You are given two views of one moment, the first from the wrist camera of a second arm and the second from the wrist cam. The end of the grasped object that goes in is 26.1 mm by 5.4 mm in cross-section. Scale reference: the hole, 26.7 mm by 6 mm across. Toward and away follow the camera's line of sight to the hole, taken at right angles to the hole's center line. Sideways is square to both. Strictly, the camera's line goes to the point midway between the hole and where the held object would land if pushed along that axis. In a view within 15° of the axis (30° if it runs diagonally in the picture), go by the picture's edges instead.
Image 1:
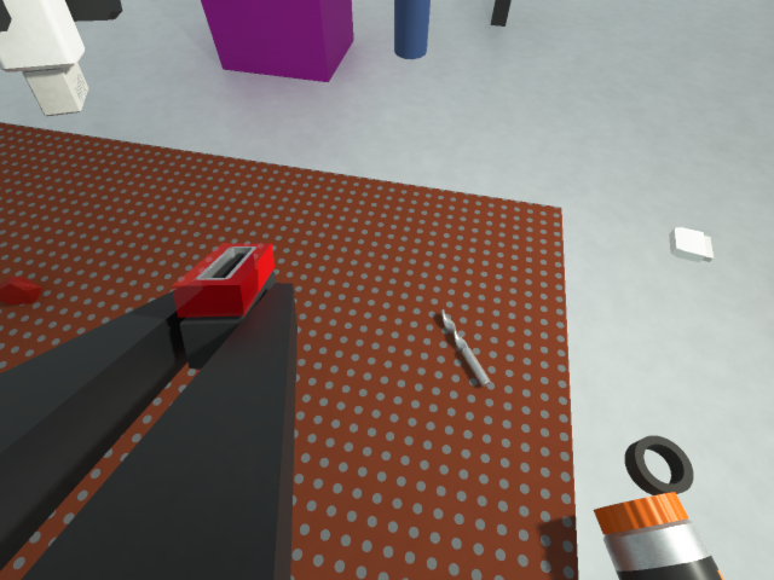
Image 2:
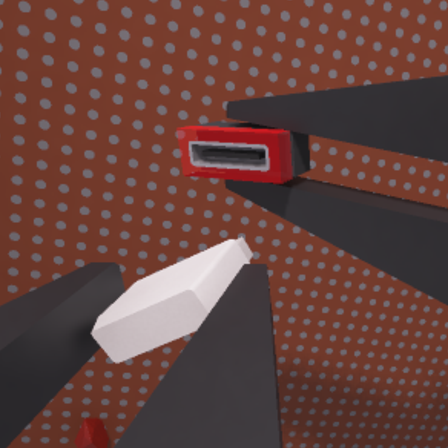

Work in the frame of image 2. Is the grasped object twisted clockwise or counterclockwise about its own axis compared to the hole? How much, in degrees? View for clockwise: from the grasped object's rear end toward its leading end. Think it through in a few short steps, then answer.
Across its leading end, its midline runs from (199, 256) to (211, 273)
Matched to the hole, that would run from (203, 255) to (206, 274)
So it's rolled about 25° counterclockwise
Answer: Counterclockwise, 25°

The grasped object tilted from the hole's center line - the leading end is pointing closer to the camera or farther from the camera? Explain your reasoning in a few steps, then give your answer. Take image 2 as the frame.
Leading end at (205, 264)
30 mm back along its center line: (152, 326)
If it were straight, that would be at (117, 317)
The difference has a component of 22.3 px closer to the camera
At about 3.53 px/mm, that's 22.3 / 3.53 = 6.3 mm
Its rear end leans asin(6.3 / 30) = 12° that way, so its leading end points farther from the camera
Answer: Farther

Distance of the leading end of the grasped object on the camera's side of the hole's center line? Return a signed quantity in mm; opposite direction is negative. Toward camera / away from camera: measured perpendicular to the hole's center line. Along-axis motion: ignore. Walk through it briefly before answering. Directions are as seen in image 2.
Image 2: leading end at (205, 264), hole at (228, 155)
Image 1: leading end at (69, 101), hole at (229, 261)
Let g be the gap along the axis, d the offset away from image 2's camera, and s the offset downward in image 2
s ≈ 25.3 mm
In image 2 it looks 14.9 mm out along the axis: 0.57 g + 0.81 d - 0.11 s = 14.9
In image 1 it looks 34.6 mm out along the axis: 0.96 g + 0.29 d - 0.03 s = 34.6
Solving: g = 38.4 mm, d = -5.2 mm
Answer: 5.2

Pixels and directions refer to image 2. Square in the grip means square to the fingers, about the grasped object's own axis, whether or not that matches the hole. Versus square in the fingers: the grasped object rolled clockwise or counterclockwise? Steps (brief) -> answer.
Across its leading end, its midline runs from (199, 256) to (211, 273)
Square in the fingers, that would run from (203, 255) to (206, 274)
So it's rolled about 25° counterclockwise
Answer: Counterclockwise

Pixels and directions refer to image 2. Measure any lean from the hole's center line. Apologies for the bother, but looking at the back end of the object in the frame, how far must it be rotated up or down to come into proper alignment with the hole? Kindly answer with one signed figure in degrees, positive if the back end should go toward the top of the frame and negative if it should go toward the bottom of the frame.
+9°

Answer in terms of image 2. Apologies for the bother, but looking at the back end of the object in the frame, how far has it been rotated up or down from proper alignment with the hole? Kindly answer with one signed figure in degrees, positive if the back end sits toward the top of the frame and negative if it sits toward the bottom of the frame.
-9°
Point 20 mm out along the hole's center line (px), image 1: (218, 186)
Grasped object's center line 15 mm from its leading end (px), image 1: (26, 8)
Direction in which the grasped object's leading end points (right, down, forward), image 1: [0.03, 0.80, 0.60]
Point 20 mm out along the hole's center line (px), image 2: (188, 167)
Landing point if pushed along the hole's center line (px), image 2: (276, 222)
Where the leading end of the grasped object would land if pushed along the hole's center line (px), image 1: (118, 282)

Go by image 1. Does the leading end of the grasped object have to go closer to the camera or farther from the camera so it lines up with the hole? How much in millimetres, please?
Farther, 4.8 mm

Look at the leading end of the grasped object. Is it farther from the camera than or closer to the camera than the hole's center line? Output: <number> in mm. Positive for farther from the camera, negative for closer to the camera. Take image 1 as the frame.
-4.8
